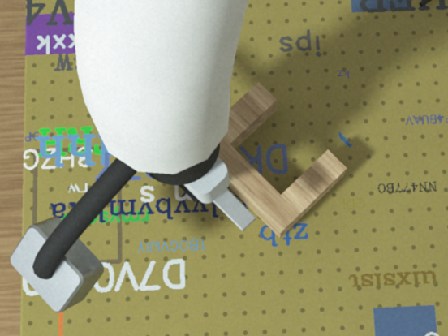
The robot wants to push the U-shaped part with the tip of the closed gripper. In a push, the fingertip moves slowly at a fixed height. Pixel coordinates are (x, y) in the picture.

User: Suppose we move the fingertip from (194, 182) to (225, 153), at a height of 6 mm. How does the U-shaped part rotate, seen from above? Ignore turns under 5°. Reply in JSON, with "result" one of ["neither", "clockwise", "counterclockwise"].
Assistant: {"result": "clockwise"}
